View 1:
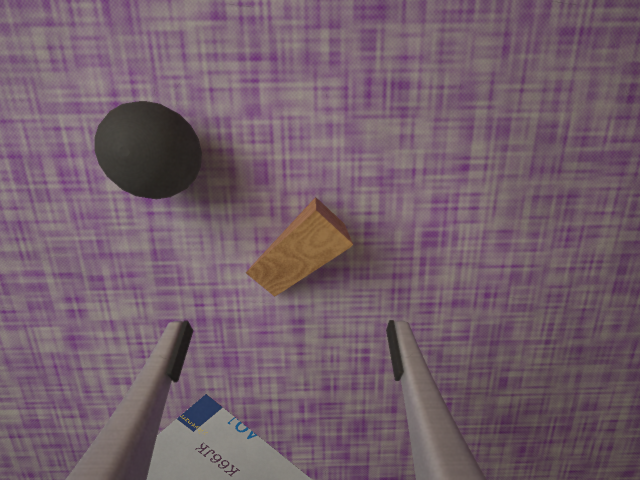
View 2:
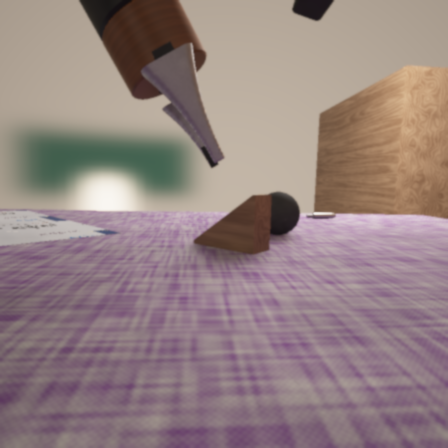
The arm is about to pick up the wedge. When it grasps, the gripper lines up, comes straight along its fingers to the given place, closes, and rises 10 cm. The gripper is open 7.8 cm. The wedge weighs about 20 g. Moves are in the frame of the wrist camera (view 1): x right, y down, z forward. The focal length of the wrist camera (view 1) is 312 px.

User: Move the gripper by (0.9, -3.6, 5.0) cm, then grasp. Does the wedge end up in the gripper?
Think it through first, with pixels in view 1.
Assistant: Open fingertips: (245, 235) and (384, 236)
Their height above the table: 0.9 cm
Way in: clear.
The fingers overlap it by 2.4 cm from their tips.
Width at the pads: 4.0 cm
Once gripped, the pads press on it head-on.
Weight: about 20 g
Center of mass: (303, 244)
The pads can hold that.
Answer: Yes.

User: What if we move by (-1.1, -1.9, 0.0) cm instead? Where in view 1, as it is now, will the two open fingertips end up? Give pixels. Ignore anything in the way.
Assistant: (163, 276) and (359, 276)

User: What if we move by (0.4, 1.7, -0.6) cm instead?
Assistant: (194, 373) and (400, 372)

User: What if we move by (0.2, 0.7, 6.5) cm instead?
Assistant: (238, 307) and (366, 307)

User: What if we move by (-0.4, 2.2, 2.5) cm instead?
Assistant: (205, 356) and (368, 356)
